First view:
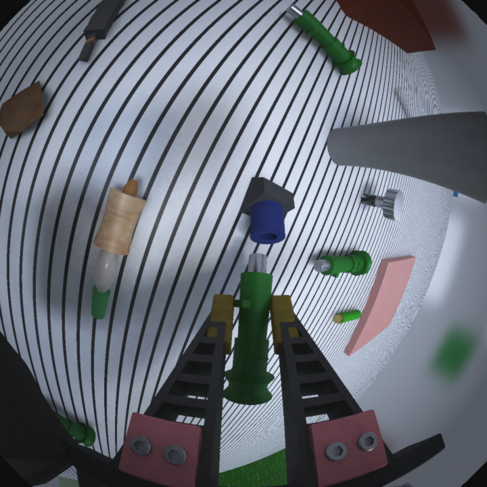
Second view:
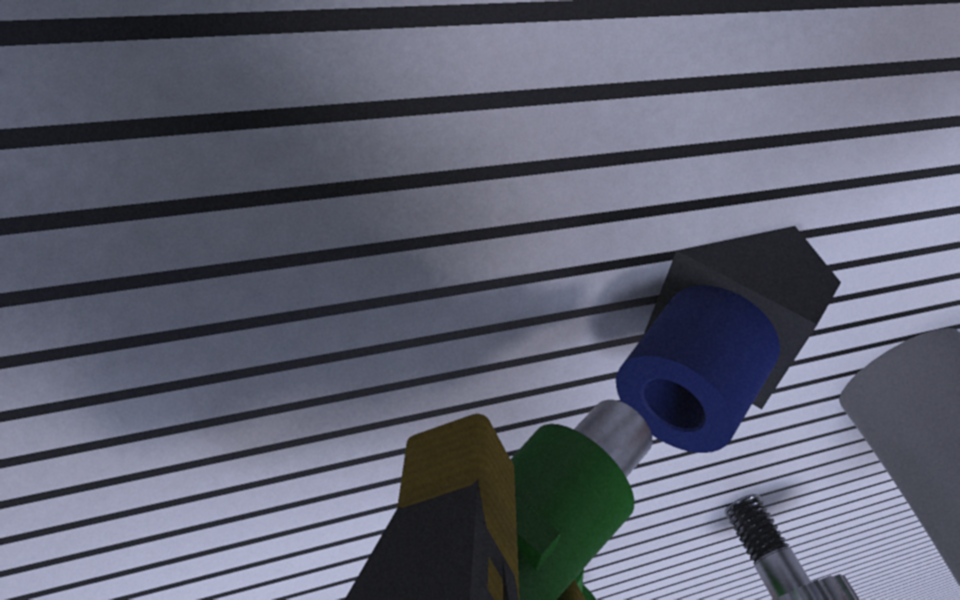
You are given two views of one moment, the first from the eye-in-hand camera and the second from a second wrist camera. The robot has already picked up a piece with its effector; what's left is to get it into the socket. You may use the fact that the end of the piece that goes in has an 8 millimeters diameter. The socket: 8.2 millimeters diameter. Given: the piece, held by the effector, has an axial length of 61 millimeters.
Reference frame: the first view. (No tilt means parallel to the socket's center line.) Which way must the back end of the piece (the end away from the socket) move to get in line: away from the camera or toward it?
Toward it

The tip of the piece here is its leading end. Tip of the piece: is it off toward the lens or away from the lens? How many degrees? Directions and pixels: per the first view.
Toward the lens, 4°

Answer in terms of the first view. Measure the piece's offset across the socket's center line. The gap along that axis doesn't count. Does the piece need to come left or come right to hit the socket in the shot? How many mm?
Right, 4 mm

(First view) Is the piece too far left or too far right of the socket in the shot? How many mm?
Left, 4 mm

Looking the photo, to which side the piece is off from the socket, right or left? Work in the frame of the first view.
Left

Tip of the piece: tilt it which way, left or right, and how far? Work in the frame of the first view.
4° to the left

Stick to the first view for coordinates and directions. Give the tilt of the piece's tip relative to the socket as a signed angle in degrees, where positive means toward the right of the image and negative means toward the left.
+4°

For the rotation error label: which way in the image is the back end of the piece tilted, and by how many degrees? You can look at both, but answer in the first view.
Left, 4°
